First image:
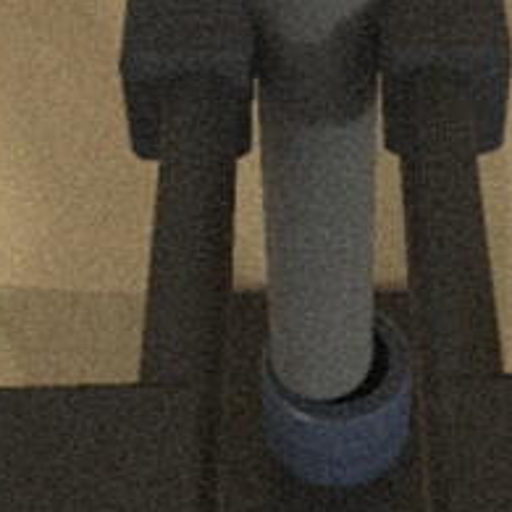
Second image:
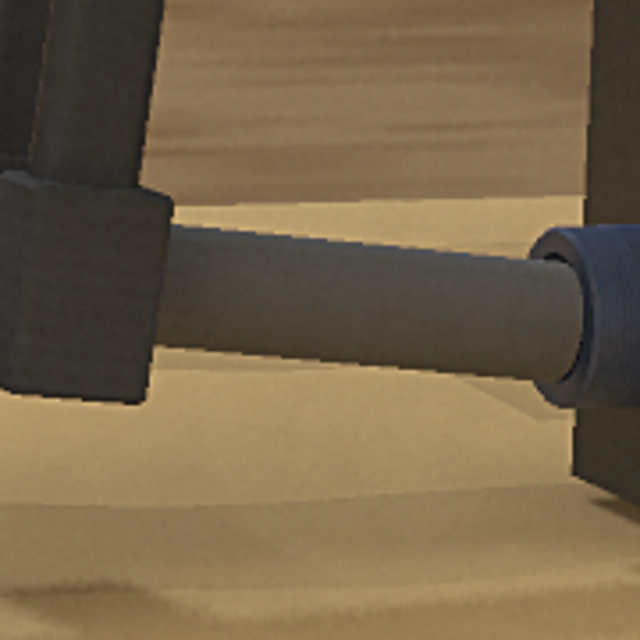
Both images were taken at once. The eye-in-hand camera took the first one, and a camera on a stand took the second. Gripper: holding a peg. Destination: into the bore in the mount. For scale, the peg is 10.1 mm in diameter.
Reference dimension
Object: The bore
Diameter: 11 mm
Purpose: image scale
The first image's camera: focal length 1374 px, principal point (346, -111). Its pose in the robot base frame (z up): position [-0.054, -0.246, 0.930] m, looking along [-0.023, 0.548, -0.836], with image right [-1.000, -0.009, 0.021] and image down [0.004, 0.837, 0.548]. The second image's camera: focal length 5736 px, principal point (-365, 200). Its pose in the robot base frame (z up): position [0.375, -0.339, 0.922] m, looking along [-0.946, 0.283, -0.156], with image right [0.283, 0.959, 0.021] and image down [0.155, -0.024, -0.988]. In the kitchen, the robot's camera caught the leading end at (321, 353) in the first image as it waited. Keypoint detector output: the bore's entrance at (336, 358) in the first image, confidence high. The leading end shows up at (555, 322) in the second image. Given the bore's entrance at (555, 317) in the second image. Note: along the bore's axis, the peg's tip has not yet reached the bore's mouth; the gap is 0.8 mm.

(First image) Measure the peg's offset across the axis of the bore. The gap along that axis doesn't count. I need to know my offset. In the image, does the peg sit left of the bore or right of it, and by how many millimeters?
Left of it, 2 mm
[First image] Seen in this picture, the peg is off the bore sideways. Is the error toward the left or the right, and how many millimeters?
Toward the left, 2 mm
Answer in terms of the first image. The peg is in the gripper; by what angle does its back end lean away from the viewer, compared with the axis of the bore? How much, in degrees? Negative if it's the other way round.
-7
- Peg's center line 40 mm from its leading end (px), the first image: (317, 88)
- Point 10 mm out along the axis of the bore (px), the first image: (337, 292)
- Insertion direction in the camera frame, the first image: [-0.01, 0.84, 0.55]
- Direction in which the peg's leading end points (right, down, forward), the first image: [0.00, 0.77, 0.64]
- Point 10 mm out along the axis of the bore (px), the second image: (445, 321)
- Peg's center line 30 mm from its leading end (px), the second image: (226, 291)
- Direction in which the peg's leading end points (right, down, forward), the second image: [0.95, 0.09, 0.31]
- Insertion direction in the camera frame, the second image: [0.96, -0.02, 0.28]
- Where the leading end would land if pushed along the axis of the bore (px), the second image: (563, 322)
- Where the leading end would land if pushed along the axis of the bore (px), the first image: (321, 357)
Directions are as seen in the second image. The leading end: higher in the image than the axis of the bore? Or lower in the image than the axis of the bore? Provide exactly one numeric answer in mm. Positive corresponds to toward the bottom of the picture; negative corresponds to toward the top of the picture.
0
